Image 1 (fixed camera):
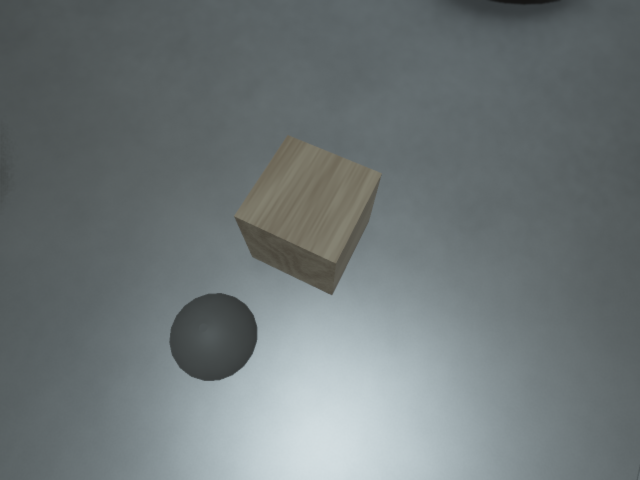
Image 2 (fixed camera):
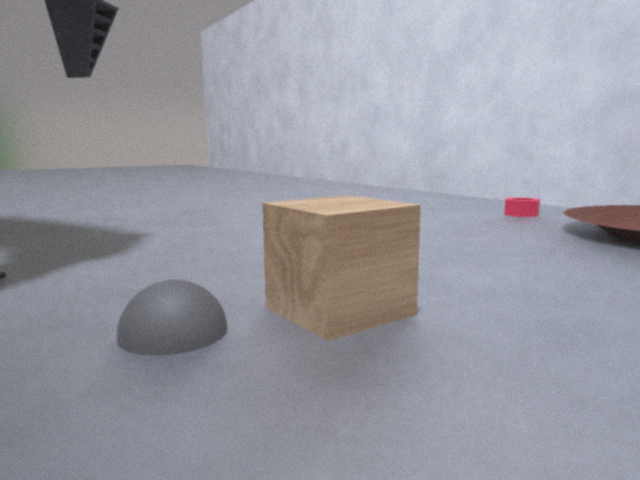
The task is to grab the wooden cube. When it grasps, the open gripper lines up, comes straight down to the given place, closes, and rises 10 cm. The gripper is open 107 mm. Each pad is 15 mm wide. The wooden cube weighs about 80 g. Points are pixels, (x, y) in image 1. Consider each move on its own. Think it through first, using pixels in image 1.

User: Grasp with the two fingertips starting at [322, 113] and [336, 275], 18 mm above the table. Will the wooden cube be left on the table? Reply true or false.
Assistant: Way in: a finger hits the wooden cube at [342, 251].
Answer: true

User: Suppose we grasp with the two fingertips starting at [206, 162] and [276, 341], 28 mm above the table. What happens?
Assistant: Way in: clear.
The fingers overlap it by 23 mm from their tips.
They meet a corner or a slope.
That's too steep for friction to hold.
Answer: It slips out as the fingers close.
